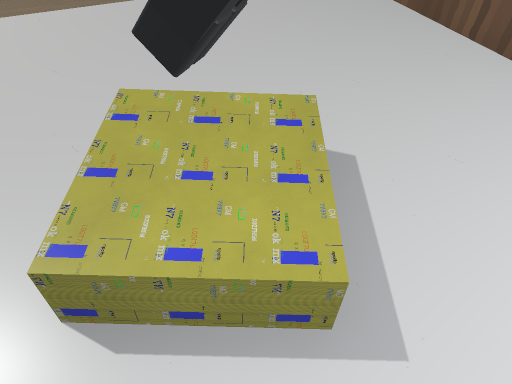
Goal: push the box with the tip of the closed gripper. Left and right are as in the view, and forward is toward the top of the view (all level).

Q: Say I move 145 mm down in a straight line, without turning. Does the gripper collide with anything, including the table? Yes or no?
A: Yes
